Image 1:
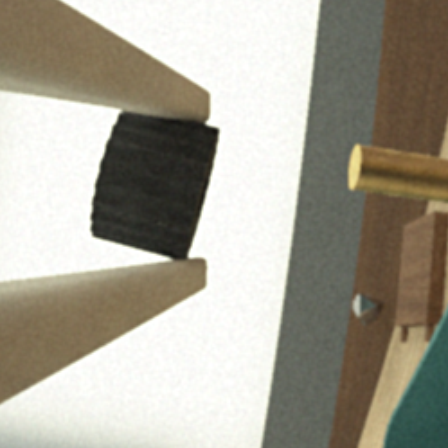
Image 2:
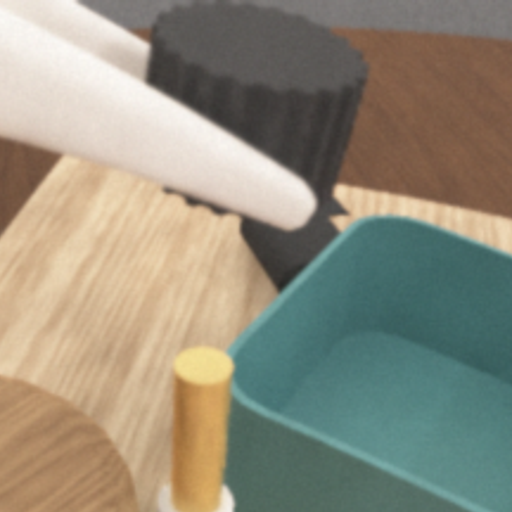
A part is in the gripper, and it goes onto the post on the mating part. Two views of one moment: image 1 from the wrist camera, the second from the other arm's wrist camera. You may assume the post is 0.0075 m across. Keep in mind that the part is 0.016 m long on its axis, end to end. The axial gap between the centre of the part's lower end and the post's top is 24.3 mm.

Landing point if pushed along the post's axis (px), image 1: (342, 214)
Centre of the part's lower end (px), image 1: (203, 195)
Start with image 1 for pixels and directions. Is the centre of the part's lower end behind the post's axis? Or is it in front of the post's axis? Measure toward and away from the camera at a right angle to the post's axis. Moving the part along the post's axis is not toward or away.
Behind
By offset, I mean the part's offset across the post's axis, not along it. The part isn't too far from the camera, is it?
Yes, it is.
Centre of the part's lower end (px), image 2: (236, 164)
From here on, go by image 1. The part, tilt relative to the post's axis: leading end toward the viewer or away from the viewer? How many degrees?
7 degrees toward
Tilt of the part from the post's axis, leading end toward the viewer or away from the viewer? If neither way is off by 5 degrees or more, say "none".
Toward
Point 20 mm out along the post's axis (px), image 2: (209, 229)
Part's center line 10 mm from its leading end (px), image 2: (251, 91)
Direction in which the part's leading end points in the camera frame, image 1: [0.96, 0.25, -0.09]
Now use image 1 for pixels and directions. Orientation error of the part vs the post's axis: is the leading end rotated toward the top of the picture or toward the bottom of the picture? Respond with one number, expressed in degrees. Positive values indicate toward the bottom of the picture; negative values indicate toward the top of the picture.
+7
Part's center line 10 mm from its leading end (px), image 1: (146, 180)
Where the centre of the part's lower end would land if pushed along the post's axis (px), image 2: (227, 326)
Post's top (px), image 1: (354, 167)
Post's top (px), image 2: (203, 365)
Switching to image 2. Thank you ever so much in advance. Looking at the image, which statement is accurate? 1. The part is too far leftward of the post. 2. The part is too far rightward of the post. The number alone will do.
2
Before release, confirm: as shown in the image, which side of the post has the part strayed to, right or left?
Right
